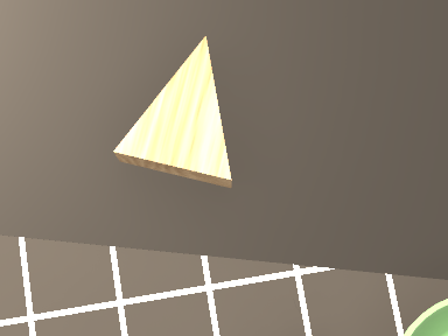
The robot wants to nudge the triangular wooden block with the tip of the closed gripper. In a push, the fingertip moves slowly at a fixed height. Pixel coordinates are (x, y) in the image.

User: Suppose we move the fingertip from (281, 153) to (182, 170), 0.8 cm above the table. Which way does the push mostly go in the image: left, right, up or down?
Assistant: left

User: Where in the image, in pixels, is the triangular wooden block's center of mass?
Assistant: (184, 127)

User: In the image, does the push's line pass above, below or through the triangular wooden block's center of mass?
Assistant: Below it

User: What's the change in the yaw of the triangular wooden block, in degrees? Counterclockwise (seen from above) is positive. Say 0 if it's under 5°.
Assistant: -45
